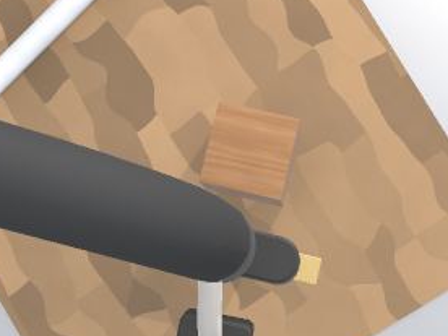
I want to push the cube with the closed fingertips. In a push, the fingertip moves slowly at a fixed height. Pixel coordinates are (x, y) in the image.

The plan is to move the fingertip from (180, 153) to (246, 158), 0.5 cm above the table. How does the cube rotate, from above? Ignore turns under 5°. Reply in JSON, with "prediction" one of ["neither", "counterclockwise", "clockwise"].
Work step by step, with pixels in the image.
In the image, it goes mostly right.
The center of mass is at (251, 155). Projected to the push's height, it's at (253, 159).
The push's line passes through the center of mass.
Pushing right, through the center of mass, slides it with almost no turn.
Answer: {"prediction": "neither"}
